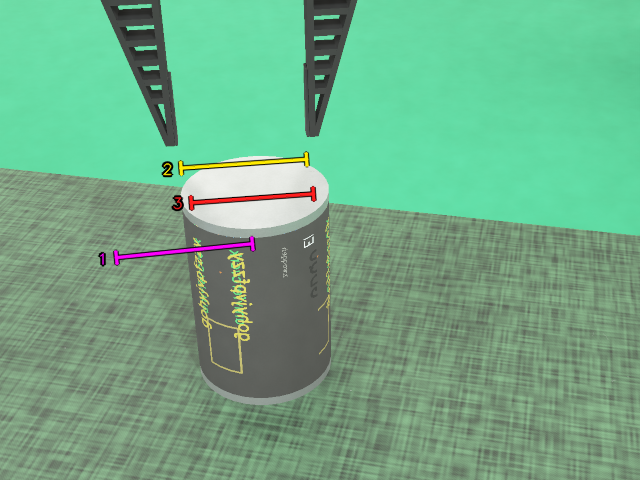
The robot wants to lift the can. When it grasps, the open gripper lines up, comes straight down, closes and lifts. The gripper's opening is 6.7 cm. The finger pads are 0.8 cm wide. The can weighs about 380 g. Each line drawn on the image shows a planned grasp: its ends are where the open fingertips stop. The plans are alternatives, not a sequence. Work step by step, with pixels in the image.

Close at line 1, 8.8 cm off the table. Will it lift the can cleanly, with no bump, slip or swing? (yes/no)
Open fingertips: (116, 257) and (252, 243)
Way in: a finger hits the can at (251, 202).
Answer: no

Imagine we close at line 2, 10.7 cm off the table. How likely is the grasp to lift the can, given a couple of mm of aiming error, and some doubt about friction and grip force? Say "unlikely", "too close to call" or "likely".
Open fingertips: (181, 168) and (306, 159)
Way in: clear.
The fingers overlap it by 0.3 cm from their tips.
They meet a corner or a slope.
That's too steep for friction to hold.
Answer: unlikely
